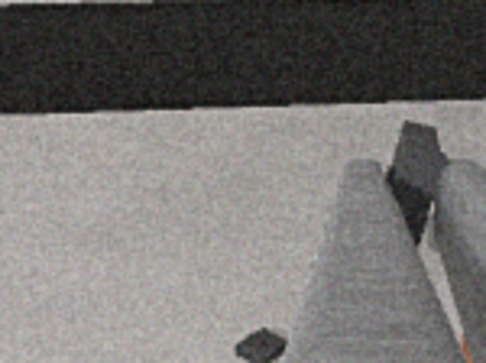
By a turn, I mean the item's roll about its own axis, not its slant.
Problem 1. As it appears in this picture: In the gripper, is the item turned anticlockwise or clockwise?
clockwise
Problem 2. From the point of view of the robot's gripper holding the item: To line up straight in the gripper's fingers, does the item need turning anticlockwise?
yes
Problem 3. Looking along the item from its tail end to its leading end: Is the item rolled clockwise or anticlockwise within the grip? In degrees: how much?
12 degrees clockwise
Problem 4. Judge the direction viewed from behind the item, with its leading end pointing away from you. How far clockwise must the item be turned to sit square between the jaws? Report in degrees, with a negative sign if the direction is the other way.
-12
